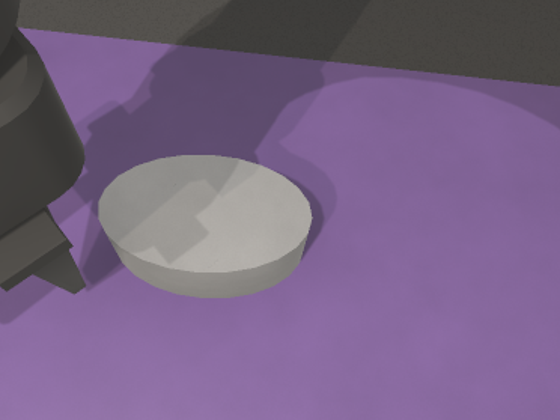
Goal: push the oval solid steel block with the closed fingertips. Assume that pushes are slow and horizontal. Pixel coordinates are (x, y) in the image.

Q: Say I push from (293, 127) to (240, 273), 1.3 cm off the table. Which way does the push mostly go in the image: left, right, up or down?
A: down

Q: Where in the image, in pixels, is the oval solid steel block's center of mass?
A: (206, 227)

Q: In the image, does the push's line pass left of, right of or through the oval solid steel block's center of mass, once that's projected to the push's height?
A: Right of it

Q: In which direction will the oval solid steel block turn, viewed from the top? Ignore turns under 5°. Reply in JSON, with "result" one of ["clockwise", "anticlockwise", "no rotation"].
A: {"result": "clockwise"}
